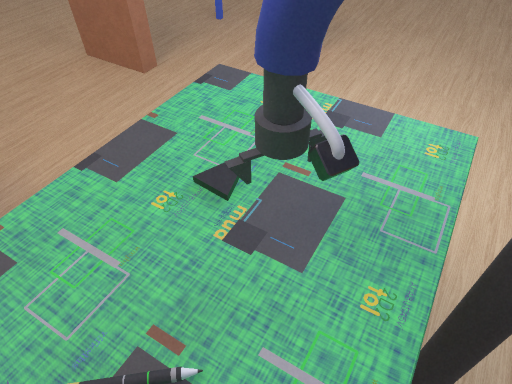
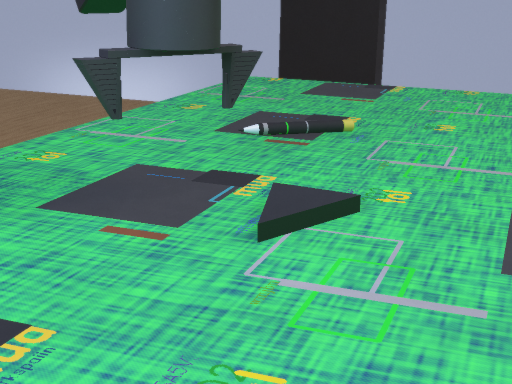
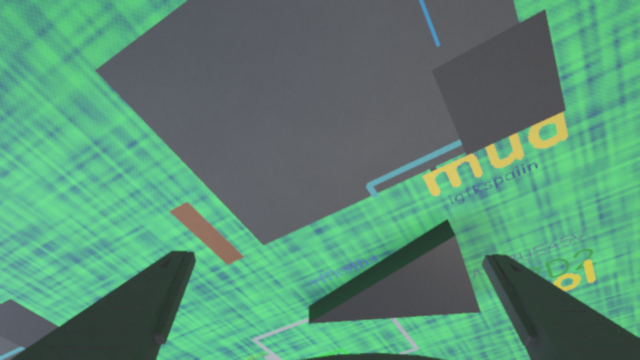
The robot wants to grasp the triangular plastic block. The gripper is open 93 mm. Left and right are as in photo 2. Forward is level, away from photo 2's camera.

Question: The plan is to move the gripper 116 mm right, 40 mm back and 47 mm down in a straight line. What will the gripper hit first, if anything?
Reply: Nothing
